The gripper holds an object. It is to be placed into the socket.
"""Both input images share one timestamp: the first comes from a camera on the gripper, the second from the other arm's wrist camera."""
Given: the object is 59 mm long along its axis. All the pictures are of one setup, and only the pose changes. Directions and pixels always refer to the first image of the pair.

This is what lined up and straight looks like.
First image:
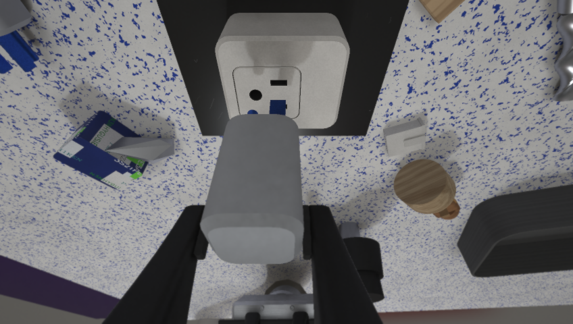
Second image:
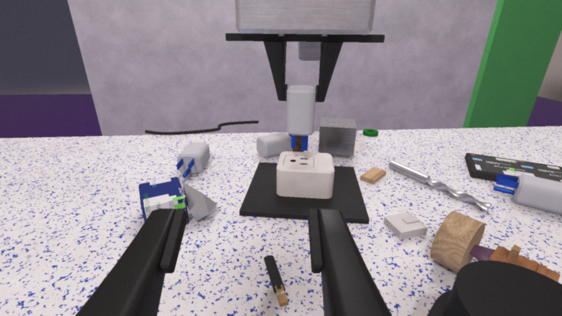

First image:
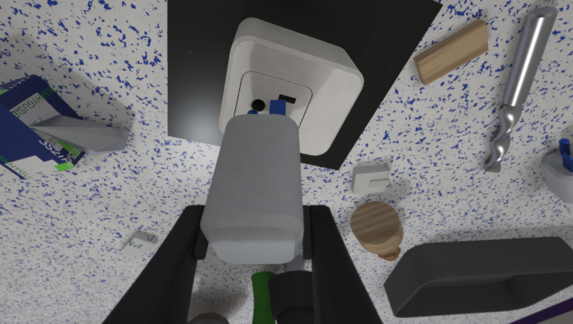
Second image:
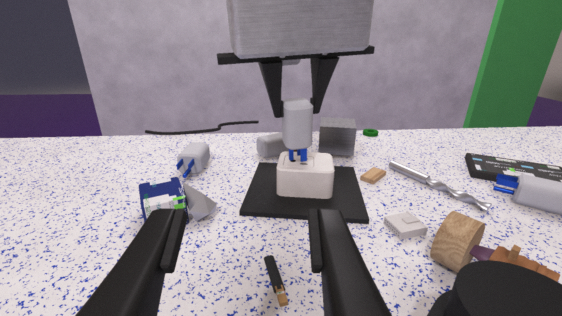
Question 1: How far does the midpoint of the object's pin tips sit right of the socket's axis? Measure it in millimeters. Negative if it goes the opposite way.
-2
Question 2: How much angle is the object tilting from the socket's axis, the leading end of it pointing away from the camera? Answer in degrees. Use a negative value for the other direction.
-5
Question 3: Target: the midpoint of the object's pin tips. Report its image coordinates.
(266, 113)
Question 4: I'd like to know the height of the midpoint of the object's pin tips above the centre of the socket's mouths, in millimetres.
3 mm

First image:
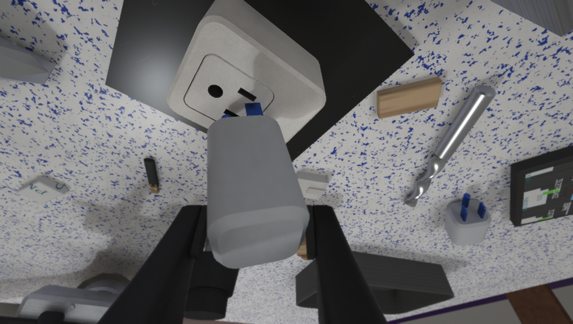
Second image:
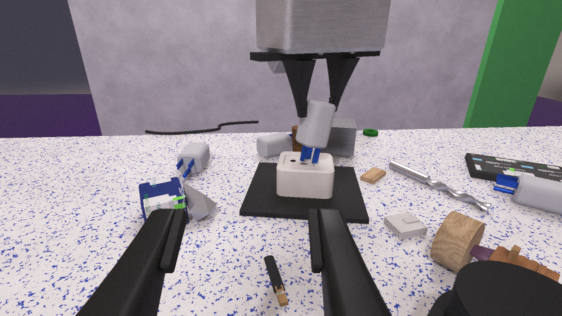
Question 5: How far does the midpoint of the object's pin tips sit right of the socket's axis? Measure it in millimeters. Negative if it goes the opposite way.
7
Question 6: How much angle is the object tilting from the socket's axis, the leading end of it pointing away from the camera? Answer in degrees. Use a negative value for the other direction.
6
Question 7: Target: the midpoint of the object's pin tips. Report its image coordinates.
(240, 117)
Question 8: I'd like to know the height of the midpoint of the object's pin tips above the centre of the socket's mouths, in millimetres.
2 mm

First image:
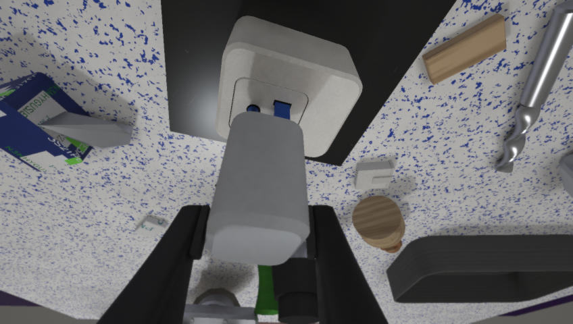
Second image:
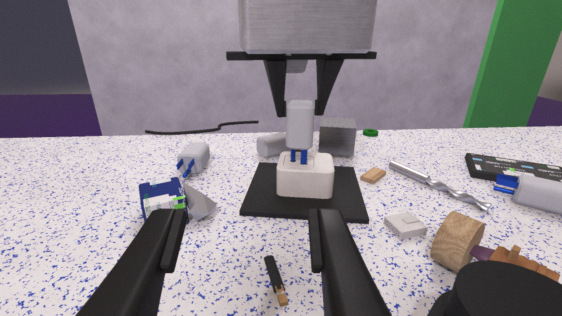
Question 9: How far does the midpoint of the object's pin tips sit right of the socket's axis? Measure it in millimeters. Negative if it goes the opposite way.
0
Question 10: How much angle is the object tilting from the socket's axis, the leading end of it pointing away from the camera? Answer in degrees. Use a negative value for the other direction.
0
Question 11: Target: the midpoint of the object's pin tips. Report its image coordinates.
(266, 113)
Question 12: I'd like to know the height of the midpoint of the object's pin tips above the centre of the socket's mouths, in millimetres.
0 mm

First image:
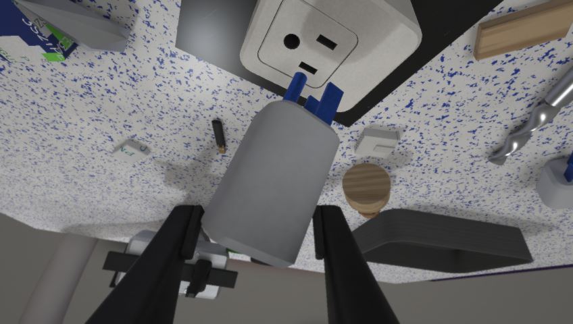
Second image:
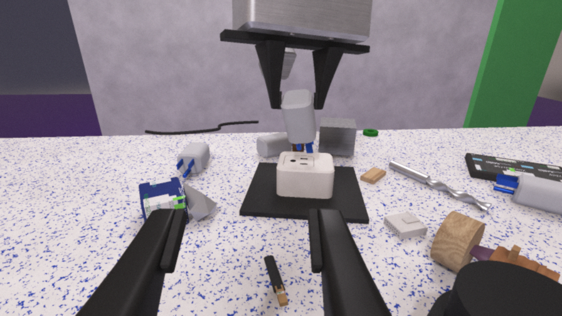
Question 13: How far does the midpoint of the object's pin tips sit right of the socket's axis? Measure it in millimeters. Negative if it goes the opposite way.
4
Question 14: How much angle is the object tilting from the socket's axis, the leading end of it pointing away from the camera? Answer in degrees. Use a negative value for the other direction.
-13
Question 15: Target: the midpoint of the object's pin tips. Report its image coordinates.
(314, 85)
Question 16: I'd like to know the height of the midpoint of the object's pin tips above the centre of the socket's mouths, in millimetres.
14 mm
